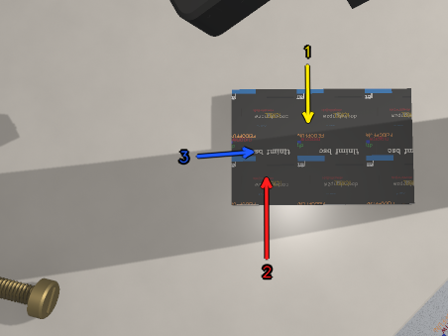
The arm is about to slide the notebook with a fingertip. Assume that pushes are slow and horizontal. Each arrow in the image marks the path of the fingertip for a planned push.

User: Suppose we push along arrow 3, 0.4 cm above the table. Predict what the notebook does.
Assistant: It slides along with almost no turn.
